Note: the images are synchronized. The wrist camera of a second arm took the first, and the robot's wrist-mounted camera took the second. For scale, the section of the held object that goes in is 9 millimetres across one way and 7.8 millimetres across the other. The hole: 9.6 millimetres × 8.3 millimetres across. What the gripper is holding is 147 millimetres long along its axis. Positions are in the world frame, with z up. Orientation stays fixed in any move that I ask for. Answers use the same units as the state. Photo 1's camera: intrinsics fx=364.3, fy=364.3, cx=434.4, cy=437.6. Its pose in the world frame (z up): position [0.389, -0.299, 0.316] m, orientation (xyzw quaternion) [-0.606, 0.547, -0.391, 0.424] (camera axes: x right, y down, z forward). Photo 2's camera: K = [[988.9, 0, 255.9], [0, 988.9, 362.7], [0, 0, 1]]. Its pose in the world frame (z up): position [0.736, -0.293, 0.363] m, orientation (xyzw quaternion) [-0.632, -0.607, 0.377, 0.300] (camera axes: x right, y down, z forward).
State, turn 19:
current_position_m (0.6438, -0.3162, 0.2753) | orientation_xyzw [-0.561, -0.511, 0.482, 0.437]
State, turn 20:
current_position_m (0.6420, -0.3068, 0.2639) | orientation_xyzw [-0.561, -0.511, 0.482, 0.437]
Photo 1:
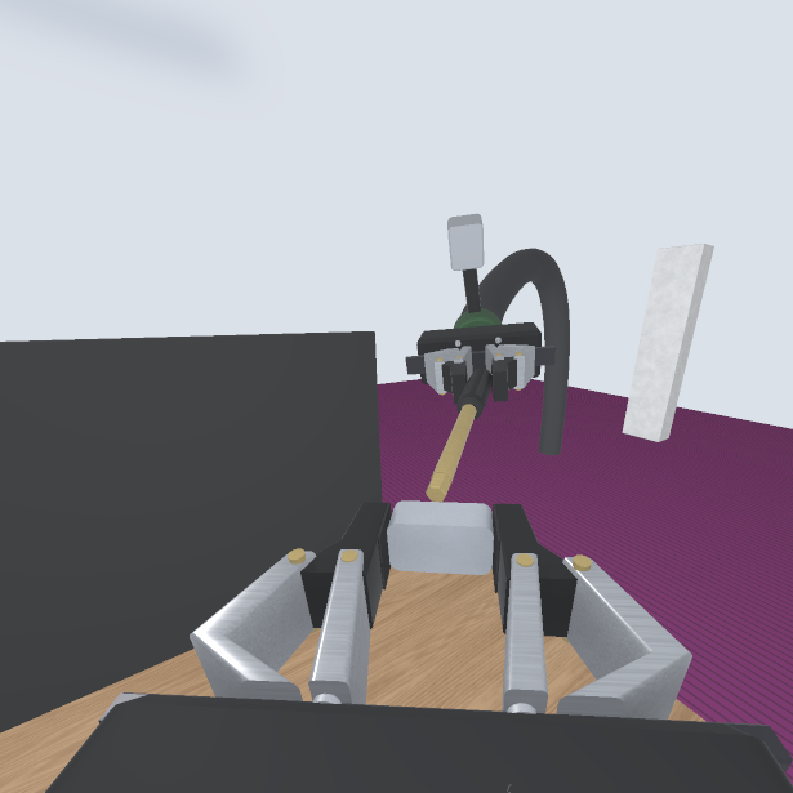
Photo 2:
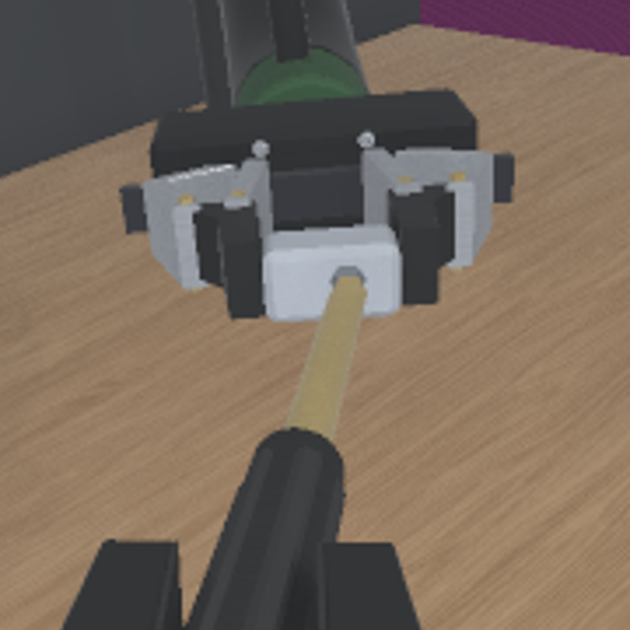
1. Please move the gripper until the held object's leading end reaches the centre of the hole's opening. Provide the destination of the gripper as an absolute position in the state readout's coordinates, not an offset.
(0.6303, -0.3067, 0.2605)

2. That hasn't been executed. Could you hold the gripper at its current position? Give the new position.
(0.6420, -0.3068, 0.2639)
